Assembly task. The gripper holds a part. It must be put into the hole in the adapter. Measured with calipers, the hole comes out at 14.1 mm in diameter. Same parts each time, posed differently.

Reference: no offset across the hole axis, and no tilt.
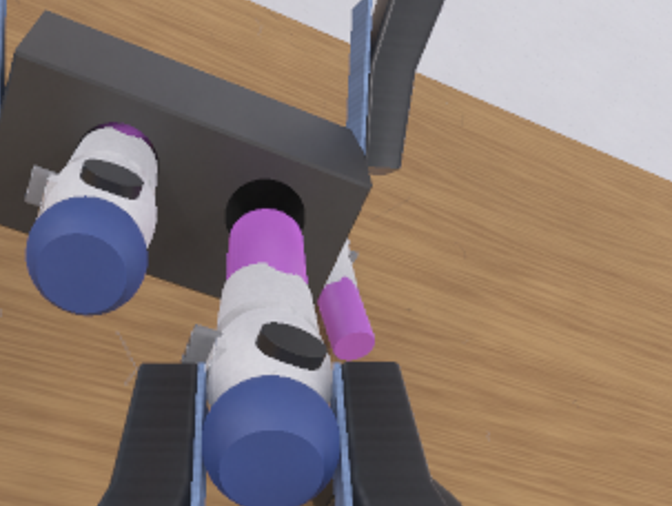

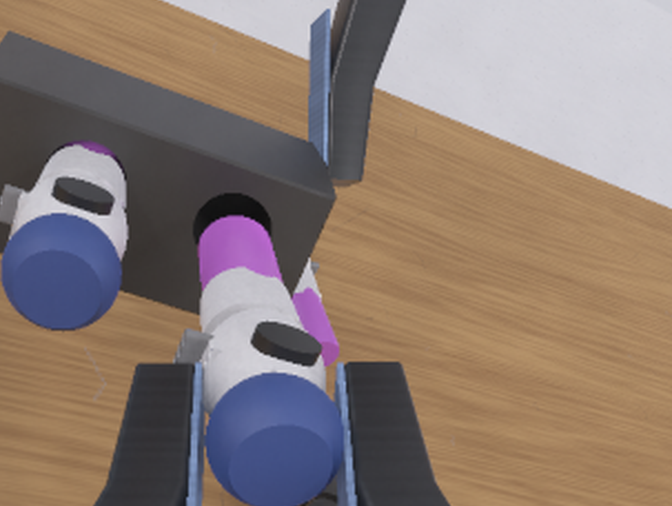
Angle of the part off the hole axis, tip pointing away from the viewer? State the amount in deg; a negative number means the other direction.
1
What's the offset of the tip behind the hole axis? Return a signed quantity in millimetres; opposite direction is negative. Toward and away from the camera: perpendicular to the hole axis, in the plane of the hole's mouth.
-2

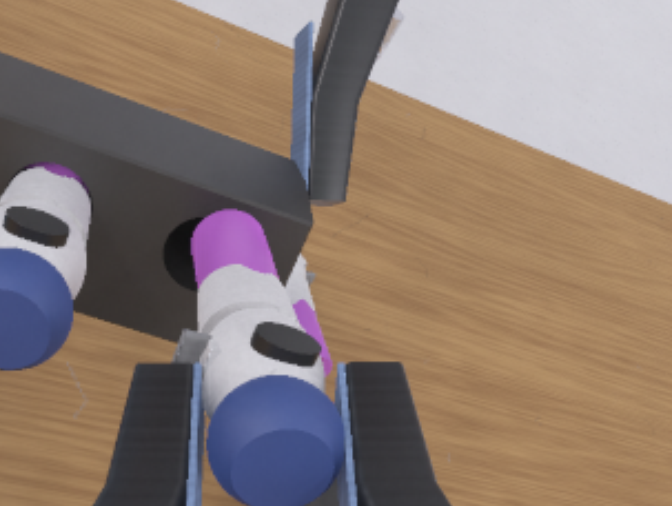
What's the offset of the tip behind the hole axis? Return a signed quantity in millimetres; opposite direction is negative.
-4

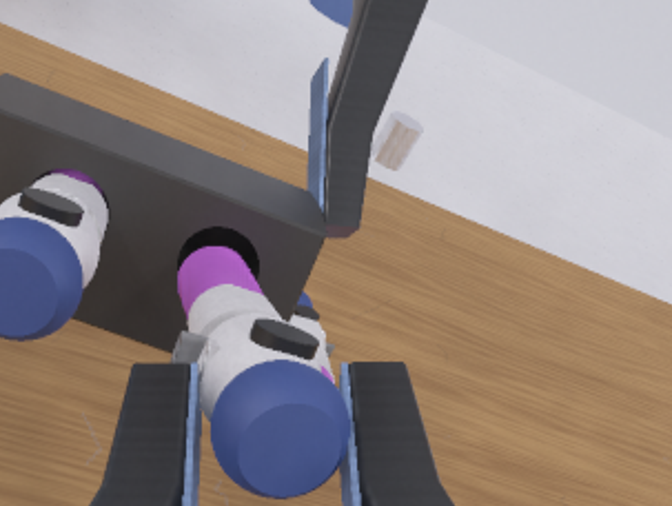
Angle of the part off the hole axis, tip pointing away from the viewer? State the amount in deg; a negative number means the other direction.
2
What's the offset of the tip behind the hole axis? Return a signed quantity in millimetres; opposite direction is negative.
1

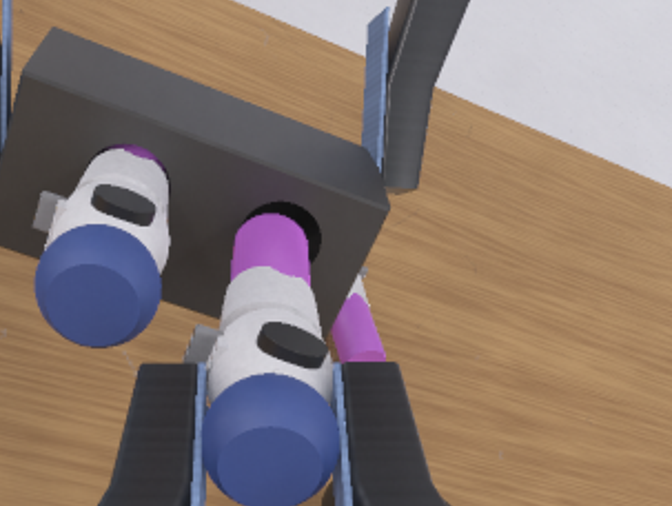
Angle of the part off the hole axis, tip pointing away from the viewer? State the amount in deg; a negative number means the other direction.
1
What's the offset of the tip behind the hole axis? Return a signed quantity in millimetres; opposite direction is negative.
0

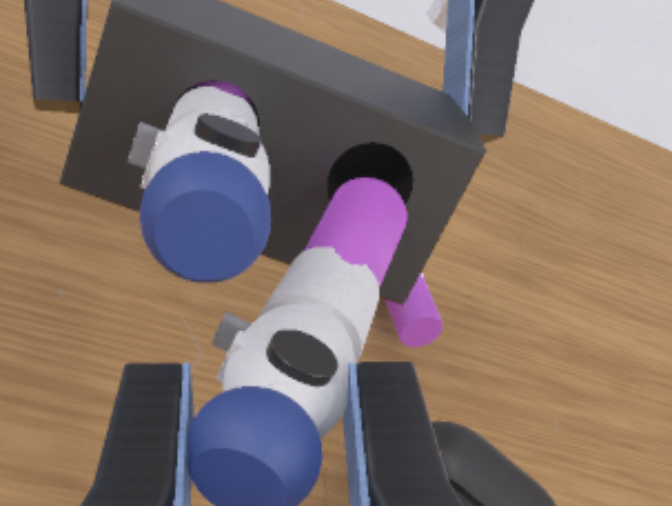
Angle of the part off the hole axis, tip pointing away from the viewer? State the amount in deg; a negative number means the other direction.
-4
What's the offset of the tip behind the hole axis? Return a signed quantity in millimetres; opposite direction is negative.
2

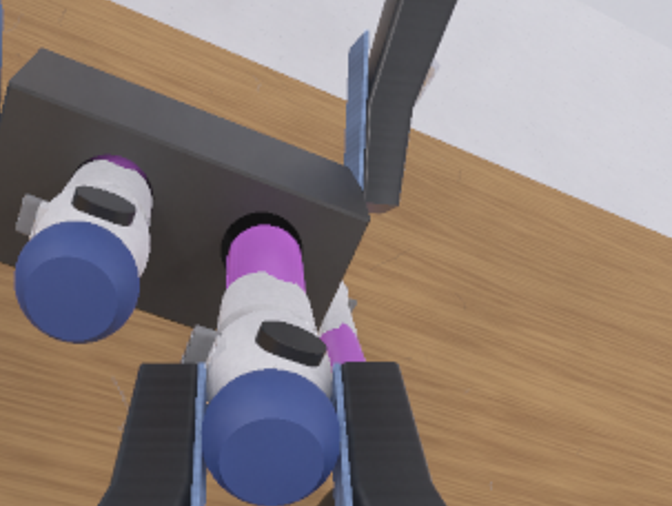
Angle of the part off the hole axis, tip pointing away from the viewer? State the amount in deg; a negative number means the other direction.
0
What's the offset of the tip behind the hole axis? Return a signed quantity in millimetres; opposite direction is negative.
0

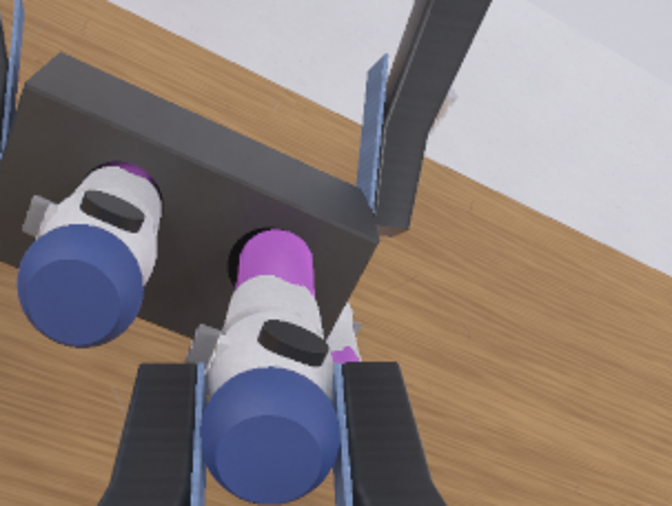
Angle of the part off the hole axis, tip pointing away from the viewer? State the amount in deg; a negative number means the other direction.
0
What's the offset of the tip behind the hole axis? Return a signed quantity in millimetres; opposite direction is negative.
-1
